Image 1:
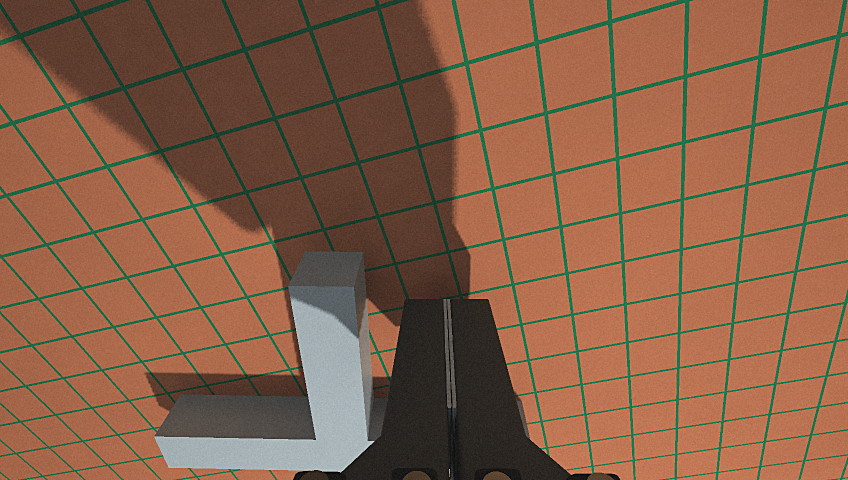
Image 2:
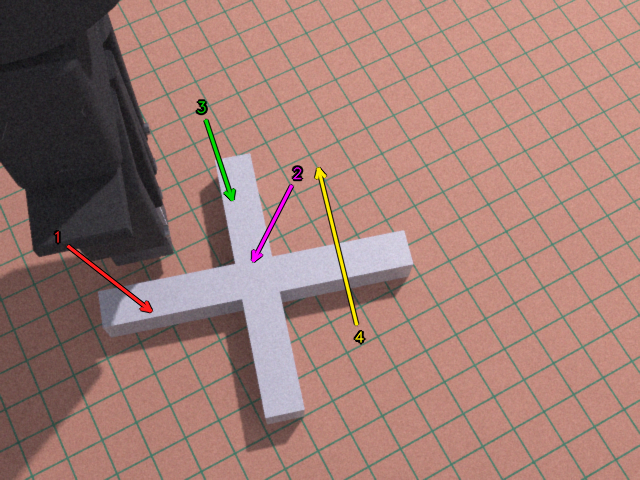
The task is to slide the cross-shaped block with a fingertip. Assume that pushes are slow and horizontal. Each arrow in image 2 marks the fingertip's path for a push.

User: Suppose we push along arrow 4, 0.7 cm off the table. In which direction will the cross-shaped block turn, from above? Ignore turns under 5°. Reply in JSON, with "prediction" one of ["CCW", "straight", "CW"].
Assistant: {"prediction": "CCW"}
